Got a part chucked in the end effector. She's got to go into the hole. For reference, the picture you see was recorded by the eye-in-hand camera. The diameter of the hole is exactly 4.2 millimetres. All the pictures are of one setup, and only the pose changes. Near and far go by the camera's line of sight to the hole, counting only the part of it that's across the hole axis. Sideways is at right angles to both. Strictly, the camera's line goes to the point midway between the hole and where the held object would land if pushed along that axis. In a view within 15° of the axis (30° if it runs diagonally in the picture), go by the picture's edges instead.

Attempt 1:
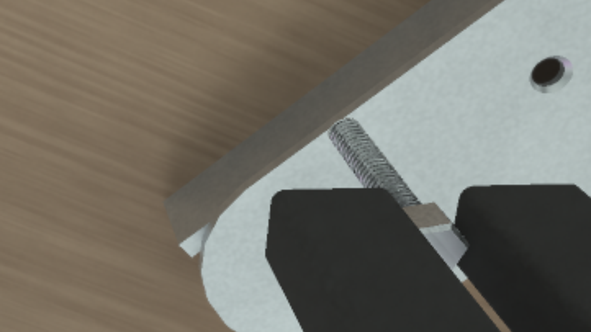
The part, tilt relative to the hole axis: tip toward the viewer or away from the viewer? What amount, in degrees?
3.0° toward
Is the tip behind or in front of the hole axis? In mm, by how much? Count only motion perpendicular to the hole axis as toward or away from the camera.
23.2 mm in front
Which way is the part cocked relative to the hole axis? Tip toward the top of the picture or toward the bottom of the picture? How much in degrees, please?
2.4° up

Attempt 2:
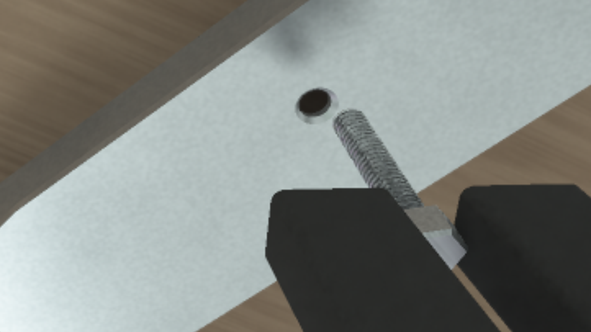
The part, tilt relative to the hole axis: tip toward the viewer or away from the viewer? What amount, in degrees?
5.2° toward
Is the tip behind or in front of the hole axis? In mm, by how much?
2.7 mm in front
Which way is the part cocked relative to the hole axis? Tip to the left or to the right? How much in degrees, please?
4.0° right

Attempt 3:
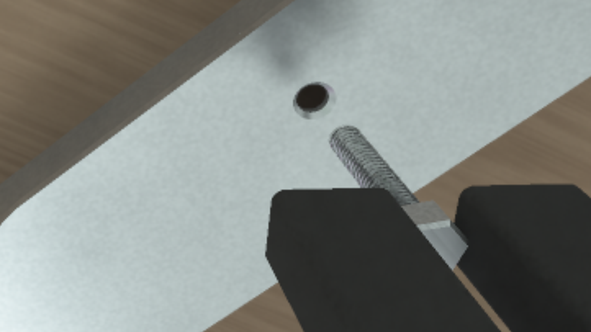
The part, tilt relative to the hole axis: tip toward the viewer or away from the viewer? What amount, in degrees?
0.0°
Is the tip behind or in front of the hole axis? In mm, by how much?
0.0 mm
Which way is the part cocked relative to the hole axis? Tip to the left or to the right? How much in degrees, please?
0.0°

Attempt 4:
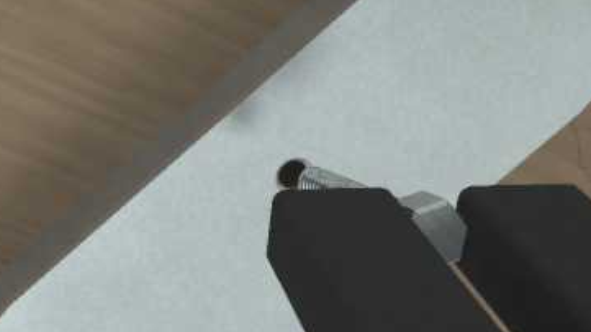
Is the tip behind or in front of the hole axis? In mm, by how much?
5.3 mm in front
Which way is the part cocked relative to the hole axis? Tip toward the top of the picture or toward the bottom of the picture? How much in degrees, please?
12.7° down

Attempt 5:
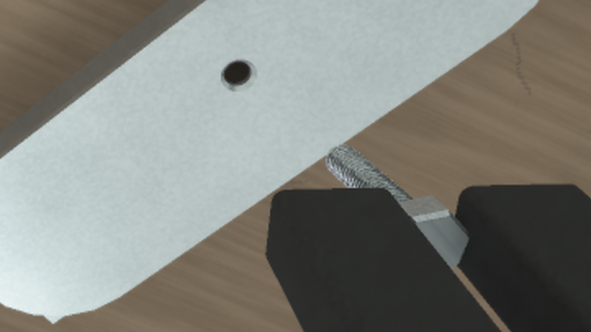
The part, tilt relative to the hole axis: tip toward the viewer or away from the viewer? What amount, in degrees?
7.9° away
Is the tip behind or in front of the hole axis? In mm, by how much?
0.7 mm in front
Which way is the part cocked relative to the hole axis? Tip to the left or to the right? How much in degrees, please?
6.3° left

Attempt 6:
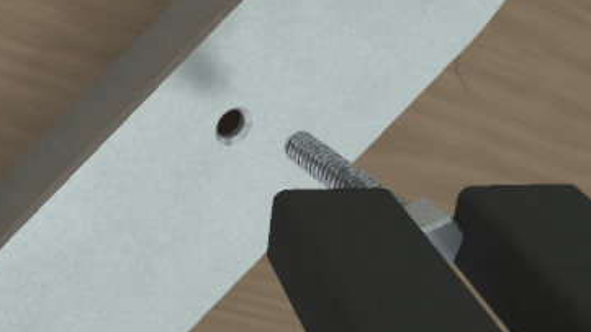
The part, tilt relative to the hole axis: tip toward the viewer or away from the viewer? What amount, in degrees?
0.0°
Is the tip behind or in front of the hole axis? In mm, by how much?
0.6 mm behind
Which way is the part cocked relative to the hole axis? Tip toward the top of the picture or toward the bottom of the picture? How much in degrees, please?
0.0°

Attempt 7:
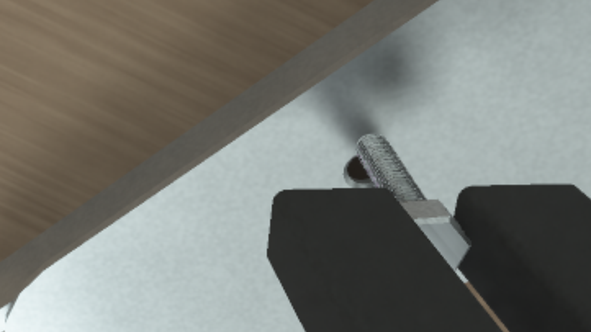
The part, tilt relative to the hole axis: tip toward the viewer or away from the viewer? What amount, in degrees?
5.0° away
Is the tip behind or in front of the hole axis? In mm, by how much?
2.8 mm in front
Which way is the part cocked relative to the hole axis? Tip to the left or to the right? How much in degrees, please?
3.0° right

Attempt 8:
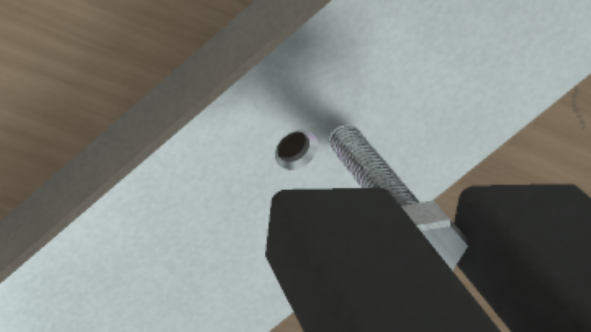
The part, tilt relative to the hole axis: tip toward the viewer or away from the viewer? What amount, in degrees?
7.5° away
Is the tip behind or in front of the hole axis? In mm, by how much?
3.2 mm behind
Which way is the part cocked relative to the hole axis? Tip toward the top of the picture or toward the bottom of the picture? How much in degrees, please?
6.4° up
